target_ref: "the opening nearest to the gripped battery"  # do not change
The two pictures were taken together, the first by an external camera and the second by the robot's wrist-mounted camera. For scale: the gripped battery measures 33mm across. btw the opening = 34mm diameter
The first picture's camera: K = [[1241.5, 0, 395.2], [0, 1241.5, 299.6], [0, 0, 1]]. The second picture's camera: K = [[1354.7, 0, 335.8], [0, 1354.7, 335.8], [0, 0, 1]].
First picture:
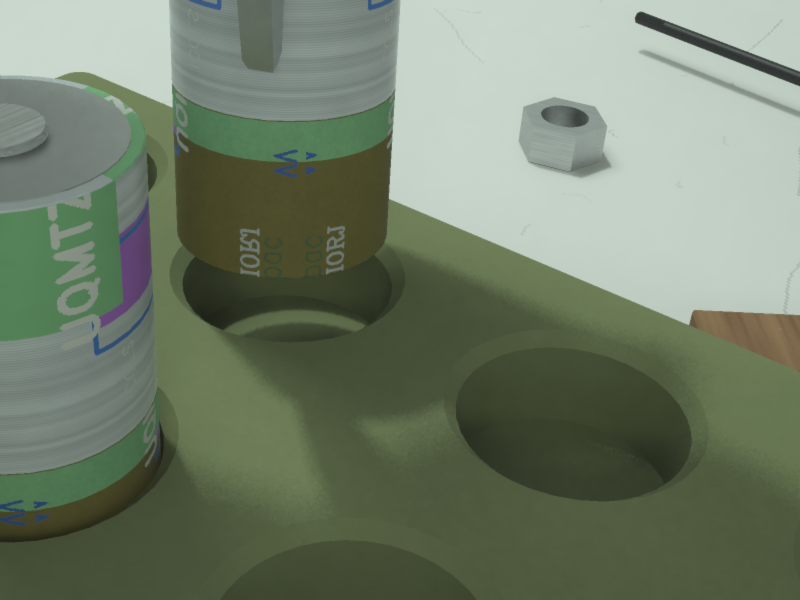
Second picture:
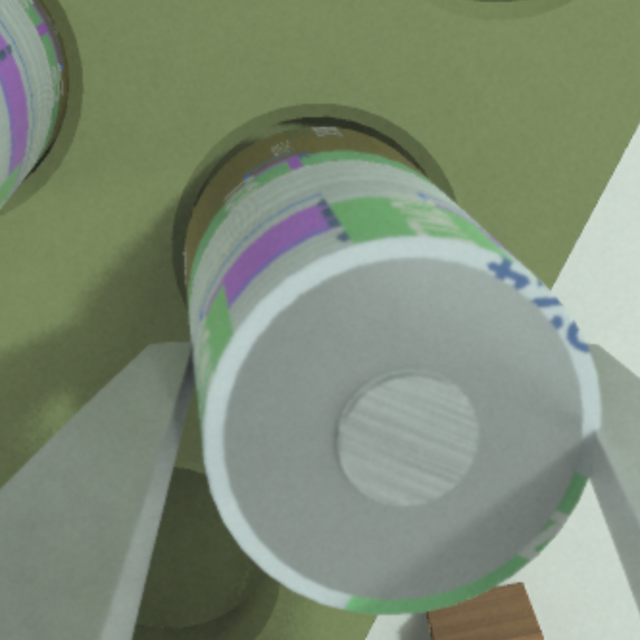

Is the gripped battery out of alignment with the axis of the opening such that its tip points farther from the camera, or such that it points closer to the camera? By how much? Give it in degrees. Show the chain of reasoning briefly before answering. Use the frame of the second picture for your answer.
If it were straight, the gripped battery would be seen about 16° from end-on
It's seen about 15° from end-on
Its back end leans 16 - 15 = 1° closer to the camera, so its tip points farther from the camera
Final answer: 1° farther

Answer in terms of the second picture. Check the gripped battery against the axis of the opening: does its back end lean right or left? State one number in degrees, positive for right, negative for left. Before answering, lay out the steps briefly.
Tip at (317, 258)
50 mm back along its center line: (383, 391)
If it were straight, that would be at (341, 408)
The difference has a component of 44.9 px right
At about 11.23 px/mm, that's 44.9 / 11.23 = 4.0 mm
Its back end leans asin(4.0 / 50) = 5° that way, so its tip points left
Final answer: +5

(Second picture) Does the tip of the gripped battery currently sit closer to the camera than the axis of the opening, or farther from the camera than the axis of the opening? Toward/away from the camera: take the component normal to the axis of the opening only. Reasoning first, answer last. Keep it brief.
The second picture: tip at (317, 258), opening at (318, 249)
The first picture: tip at (282, 229), opening at (288, 271)
Let g be the gap along the axis, d the offset away from the second picture's camera, and s the offset to the right in the second picture
s ≈ -0.3 mm
In the second picture it looks 1.1 mm out along the axis: 0.26 g + 0.97 d = 1.1
In the first picture it looks 6.7 mm out along the axis: 0.83 g - 0.05 d + 0.55 s = 6.7
Solving: g = 8.2 mm, d = -1.1 mm
Final answer: closer

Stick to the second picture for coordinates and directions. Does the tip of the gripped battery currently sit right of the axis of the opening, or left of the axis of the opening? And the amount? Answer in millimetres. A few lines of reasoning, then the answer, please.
Tip at (317, 258), opening at (318, 249)
Gap along the axis ≈ 8.1 mm
Pushed straight in, it lands at (314, 242)
Its miss has a component of 2.3 px left
Scale that way ≈ 7.71 px/mm
Offset = 2.3 / 7.71 = 0.3 mm
Final answer: 0.3 mm left
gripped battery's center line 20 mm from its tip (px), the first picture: (284, 110)
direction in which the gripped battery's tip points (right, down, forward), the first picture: [-0.06, 0.86, 0.50]
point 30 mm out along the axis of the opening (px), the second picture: (330, 320)
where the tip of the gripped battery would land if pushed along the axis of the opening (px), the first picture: (281, 272)

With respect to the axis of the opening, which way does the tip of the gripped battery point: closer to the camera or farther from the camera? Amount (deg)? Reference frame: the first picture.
5° closer

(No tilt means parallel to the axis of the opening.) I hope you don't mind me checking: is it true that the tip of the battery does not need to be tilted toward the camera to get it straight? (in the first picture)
Yes
